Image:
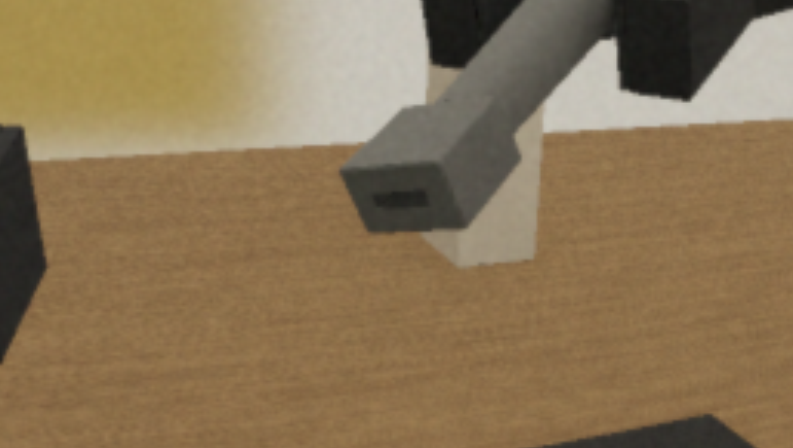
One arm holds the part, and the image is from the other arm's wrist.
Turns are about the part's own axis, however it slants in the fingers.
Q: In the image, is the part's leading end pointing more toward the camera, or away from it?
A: toward
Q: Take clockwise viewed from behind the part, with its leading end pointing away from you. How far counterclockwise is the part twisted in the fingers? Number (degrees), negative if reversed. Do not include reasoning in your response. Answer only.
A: -16
